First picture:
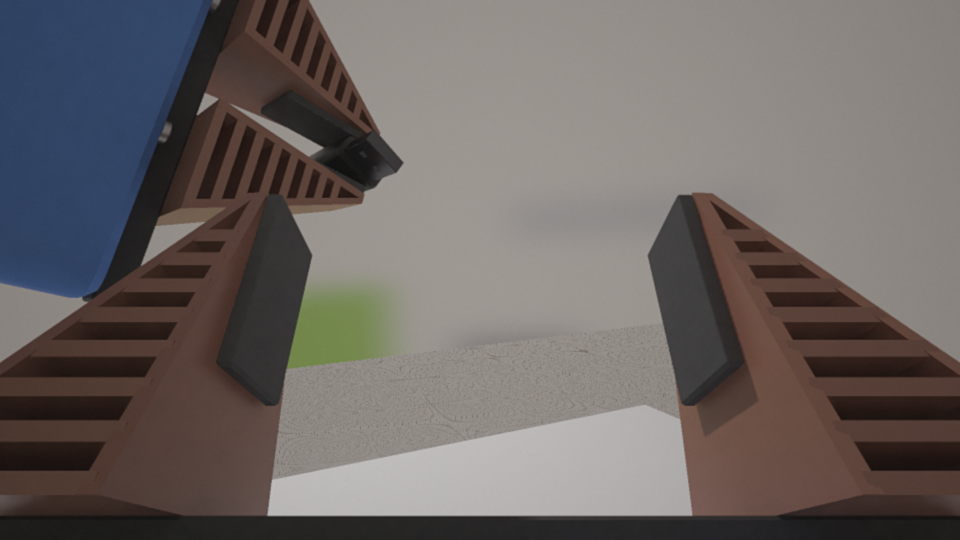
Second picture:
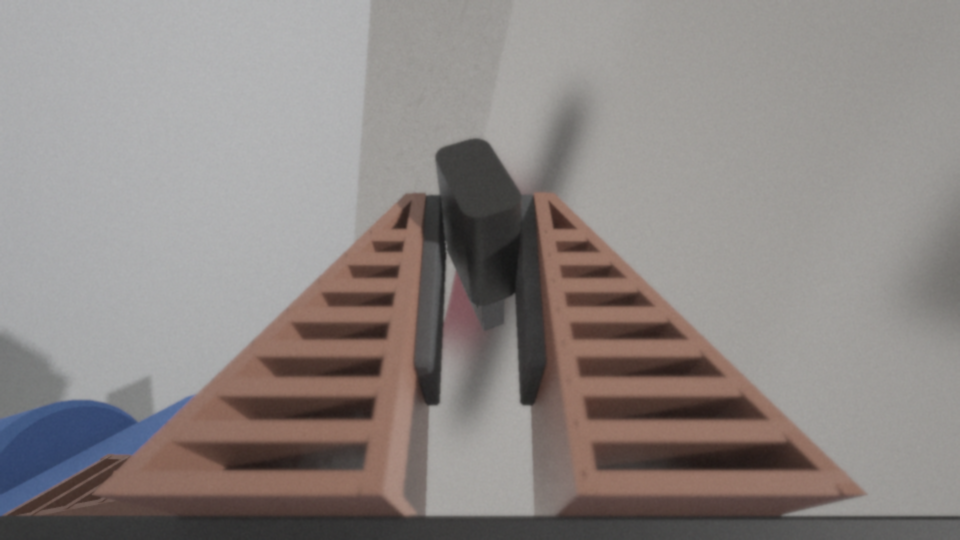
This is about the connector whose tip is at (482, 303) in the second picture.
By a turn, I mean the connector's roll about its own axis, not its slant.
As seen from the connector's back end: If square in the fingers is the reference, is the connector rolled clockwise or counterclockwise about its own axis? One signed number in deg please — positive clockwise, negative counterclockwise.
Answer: -22.1
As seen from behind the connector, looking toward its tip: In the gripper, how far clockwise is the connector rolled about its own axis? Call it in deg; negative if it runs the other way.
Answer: -22.1
